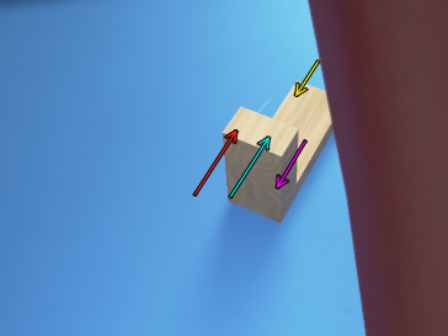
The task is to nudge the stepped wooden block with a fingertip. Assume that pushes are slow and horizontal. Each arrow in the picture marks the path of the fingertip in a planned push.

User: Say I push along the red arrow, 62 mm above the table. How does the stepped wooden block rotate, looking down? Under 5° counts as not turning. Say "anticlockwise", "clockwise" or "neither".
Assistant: clockwise
